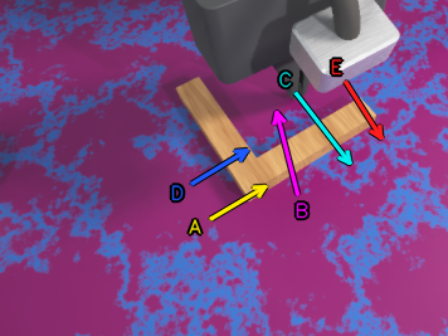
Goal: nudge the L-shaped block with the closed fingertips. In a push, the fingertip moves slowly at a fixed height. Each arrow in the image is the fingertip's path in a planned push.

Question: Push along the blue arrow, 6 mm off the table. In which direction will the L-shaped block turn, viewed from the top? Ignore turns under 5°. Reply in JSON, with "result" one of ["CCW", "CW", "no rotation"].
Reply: {"result": "no rotation"}
